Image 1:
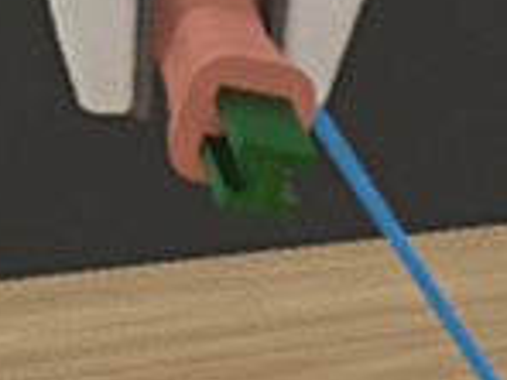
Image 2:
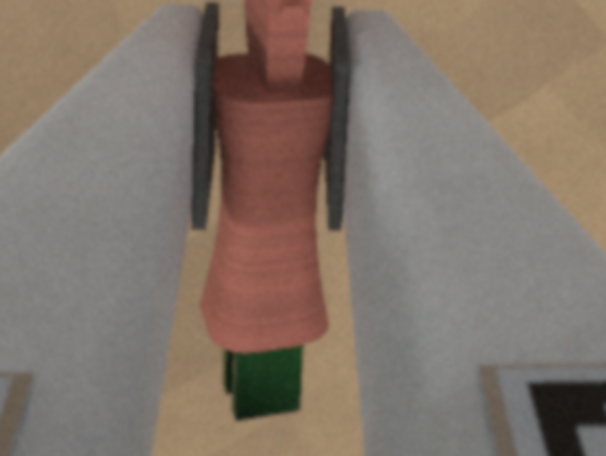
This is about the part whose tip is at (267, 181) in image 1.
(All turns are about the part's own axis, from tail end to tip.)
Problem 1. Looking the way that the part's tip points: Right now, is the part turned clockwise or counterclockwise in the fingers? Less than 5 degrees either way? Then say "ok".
counterclockwise

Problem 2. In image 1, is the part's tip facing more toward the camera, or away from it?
toward

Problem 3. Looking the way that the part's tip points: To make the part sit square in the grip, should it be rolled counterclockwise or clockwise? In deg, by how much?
clockwise, 14 degrees
